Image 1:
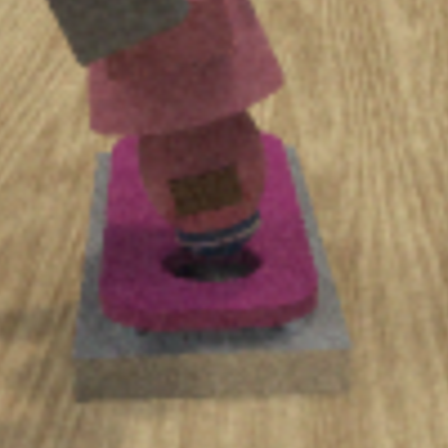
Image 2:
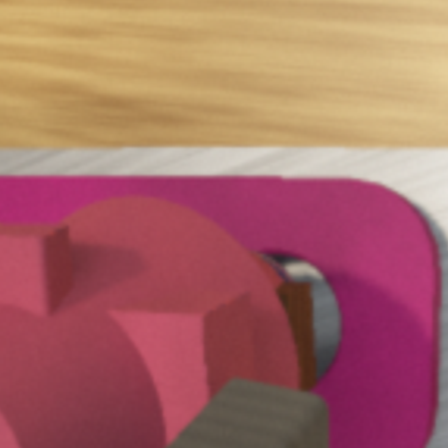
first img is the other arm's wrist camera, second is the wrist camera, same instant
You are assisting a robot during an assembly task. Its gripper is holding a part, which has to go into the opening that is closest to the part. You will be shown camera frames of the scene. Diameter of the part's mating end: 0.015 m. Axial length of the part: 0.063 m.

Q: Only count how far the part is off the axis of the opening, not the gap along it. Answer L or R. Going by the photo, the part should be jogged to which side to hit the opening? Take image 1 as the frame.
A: L
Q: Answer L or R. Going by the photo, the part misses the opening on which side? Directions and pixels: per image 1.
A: R
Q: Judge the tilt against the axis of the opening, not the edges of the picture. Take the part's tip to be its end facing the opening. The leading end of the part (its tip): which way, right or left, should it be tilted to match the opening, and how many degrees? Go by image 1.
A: Left, 12°
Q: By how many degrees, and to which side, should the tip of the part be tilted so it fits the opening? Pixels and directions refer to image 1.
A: 12° to the left
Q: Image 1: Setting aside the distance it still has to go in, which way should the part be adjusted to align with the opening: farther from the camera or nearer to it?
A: Nearer
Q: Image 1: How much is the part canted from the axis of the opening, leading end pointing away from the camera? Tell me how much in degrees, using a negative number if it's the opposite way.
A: -2
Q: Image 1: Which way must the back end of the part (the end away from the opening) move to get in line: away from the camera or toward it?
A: Toward it
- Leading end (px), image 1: (224, 250)
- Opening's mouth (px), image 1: (212, 261)
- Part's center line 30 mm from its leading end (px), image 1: (183, 87)
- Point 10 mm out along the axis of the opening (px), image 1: (211, 207)
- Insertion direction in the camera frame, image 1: [0.03, 0.90, 0.44]
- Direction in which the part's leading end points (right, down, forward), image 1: [0.24, 0.89, 0.39]
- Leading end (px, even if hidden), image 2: (260, 307)
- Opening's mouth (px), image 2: (272, 325)
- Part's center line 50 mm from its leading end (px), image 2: (22, 430)
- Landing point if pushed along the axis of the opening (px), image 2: (265, 307)
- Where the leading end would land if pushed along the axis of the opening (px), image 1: (224, 258)
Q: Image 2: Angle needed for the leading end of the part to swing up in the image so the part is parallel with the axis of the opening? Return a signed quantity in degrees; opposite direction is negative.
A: -12
